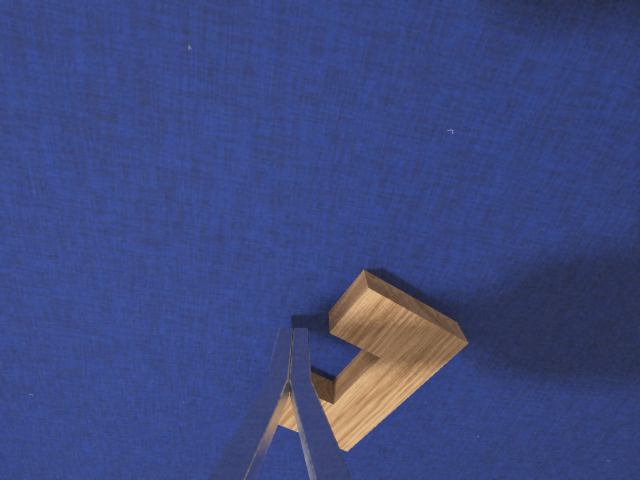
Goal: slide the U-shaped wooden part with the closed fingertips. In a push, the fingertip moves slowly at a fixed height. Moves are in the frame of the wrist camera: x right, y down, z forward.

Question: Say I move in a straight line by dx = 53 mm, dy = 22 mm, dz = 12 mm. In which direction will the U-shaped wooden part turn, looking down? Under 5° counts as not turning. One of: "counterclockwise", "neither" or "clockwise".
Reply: clockwise

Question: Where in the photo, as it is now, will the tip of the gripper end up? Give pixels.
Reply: [399, 373]

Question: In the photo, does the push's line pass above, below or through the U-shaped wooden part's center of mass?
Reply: Above it

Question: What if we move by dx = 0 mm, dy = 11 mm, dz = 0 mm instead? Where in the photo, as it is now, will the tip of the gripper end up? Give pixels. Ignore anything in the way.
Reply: [293, 359]

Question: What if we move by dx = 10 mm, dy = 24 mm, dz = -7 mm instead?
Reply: [314, 393]

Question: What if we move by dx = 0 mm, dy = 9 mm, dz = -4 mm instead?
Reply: [292, 357]
